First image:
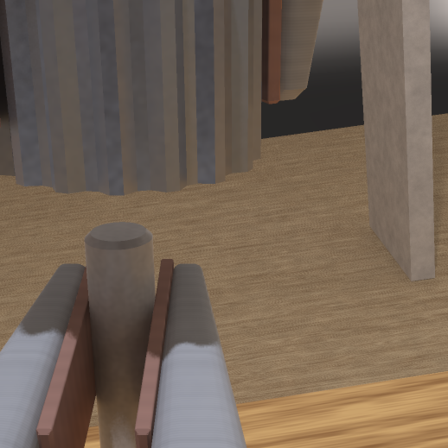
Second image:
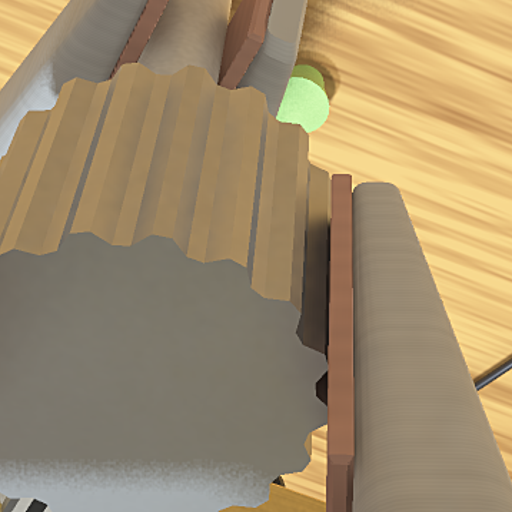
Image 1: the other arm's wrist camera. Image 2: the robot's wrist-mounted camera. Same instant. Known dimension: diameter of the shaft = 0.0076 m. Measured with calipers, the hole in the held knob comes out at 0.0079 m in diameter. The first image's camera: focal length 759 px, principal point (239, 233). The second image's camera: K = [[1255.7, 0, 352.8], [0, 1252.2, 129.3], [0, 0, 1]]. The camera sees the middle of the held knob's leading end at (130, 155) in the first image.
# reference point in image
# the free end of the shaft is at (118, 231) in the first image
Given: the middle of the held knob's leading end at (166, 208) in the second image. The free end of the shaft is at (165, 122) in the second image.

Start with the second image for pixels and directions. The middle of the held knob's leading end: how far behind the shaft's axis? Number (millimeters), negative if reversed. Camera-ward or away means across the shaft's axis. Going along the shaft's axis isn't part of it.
+2.3
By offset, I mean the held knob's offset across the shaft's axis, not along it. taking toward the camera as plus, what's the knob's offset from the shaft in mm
-2.3 mm
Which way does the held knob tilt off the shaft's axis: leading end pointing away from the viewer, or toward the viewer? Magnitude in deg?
0 degrees
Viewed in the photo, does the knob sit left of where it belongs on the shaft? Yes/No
No
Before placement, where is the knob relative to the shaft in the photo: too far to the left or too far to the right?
It's too far to the right.
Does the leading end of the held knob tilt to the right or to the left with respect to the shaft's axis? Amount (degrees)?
0 degrees
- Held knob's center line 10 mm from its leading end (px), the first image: (125, 59)
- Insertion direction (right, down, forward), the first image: [0.00, 0.94, 0.35]
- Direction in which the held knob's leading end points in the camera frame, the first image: [0.00, 0.94, 0.35]
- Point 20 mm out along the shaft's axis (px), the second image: (132, 265)
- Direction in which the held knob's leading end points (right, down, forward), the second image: [-0.01, -0.53, 0.85]
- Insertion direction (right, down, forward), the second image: [-0.01, -0.53, 0.85]
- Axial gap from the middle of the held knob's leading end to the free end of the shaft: 9.2 mm
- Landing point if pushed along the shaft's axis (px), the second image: (179, 147)
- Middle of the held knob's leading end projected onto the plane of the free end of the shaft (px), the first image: (134, 237)
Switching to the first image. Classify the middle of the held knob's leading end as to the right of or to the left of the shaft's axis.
Right
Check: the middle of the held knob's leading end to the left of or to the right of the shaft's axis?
Right
